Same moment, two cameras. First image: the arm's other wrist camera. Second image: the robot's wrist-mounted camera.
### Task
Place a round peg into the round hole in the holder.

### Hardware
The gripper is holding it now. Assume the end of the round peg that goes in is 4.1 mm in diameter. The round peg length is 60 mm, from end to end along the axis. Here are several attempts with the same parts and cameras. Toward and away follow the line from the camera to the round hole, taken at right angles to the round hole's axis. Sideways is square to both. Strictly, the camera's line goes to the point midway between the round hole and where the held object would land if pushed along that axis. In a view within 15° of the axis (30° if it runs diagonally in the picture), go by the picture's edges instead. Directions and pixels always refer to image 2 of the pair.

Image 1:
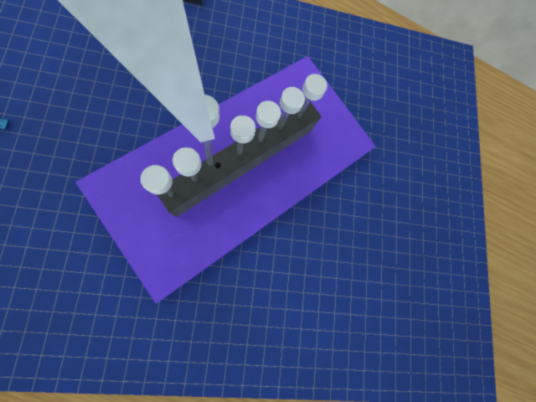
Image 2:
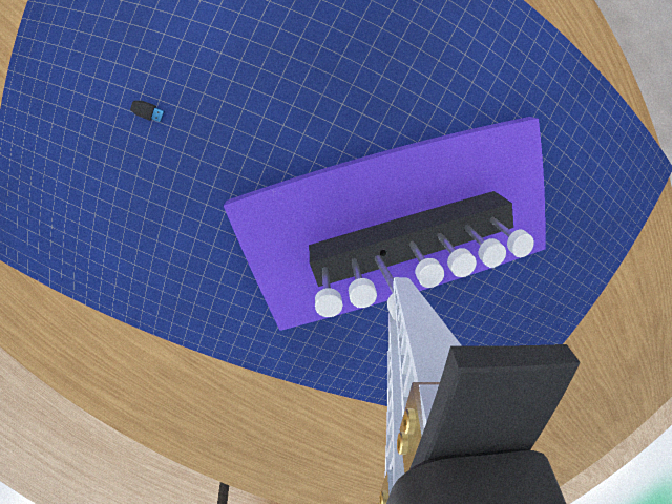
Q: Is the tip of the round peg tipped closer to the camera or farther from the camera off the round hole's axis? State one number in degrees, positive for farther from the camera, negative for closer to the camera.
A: 3.7
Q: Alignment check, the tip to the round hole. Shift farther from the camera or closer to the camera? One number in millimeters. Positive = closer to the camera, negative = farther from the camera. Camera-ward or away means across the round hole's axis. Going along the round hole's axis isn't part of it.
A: -2.6
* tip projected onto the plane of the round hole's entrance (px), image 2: [375, 252]
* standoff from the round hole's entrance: 8.0 mm

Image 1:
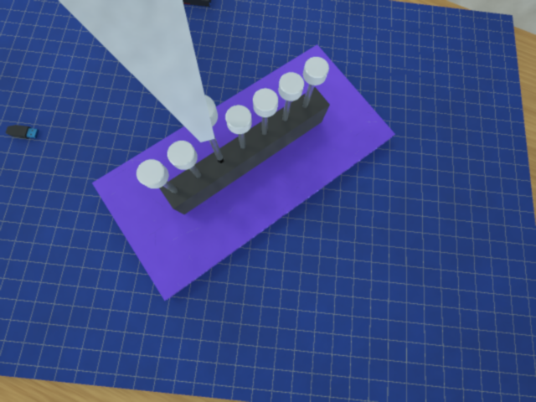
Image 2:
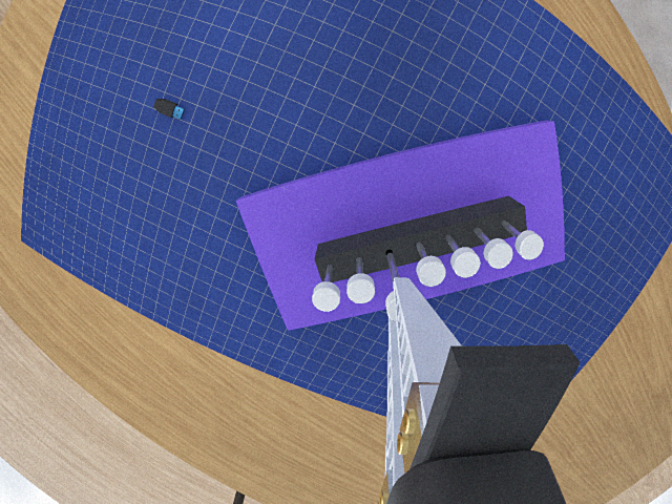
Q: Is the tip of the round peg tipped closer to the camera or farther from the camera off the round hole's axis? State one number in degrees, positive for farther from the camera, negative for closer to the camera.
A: 0.0
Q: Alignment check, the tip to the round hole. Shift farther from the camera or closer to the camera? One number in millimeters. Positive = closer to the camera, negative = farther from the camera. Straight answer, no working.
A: 0.0
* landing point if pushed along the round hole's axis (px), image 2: [389, 252]
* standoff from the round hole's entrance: 4.7 mm

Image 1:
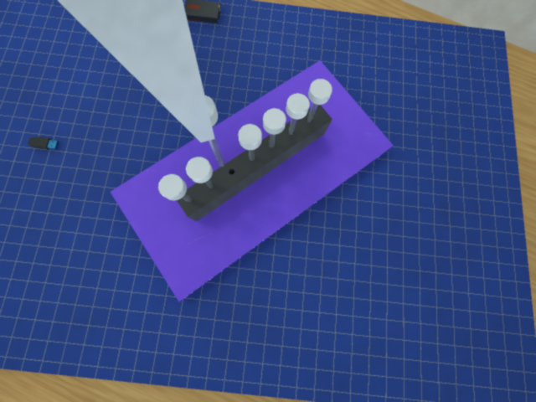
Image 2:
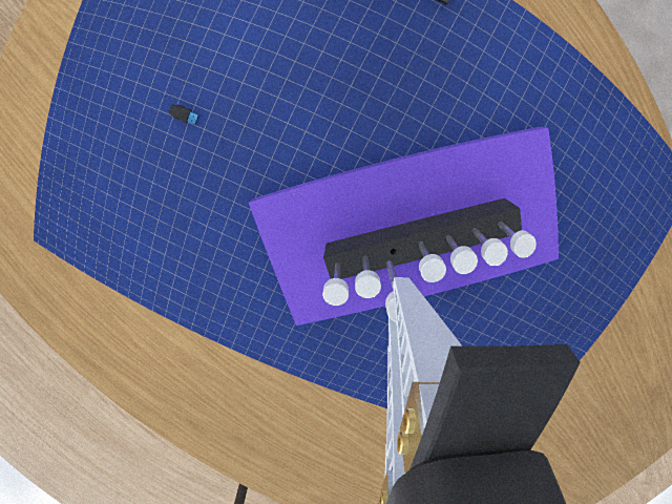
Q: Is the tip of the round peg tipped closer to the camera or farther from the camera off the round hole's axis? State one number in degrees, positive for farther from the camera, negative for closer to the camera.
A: 4.9
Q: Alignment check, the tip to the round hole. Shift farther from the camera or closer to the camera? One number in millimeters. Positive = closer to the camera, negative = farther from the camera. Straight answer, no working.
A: -1.6
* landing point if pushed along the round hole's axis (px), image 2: [386, 251]
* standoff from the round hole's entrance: 19.7 mm

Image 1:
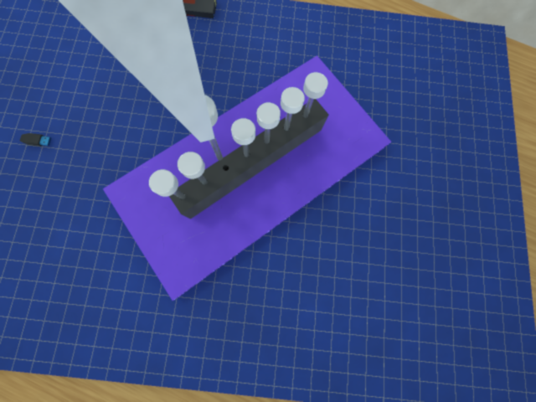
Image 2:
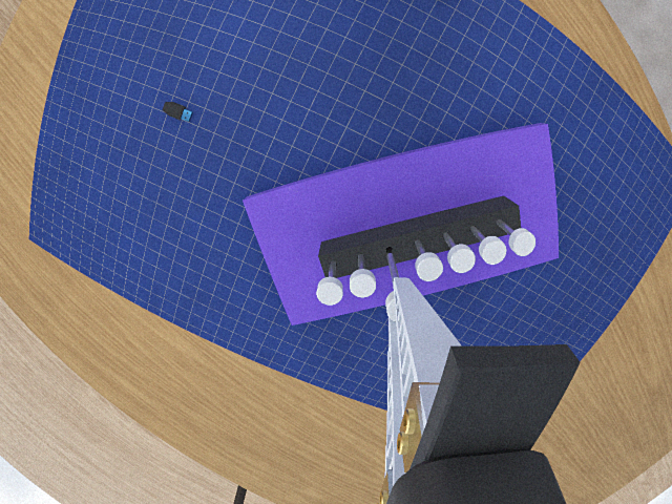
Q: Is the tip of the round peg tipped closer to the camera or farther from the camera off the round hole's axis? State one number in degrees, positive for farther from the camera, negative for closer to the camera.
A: 0.0
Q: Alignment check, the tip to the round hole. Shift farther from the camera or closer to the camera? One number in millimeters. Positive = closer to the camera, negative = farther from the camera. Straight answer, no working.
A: -2.8
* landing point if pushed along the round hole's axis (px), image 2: [387, 246]
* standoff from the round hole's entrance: 15.5 mm

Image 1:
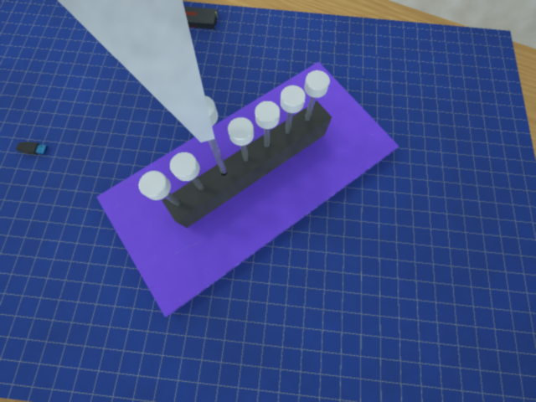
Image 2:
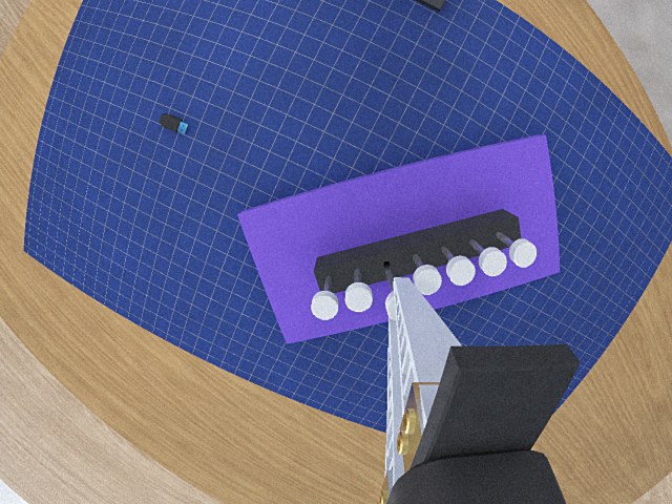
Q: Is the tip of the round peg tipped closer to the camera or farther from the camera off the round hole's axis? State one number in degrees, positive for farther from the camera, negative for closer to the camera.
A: 6.4
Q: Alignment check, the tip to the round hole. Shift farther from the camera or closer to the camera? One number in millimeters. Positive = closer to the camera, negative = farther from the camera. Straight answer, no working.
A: 2.5
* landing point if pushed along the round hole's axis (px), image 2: [387, 268]
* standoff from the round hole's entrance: 7.4 mm
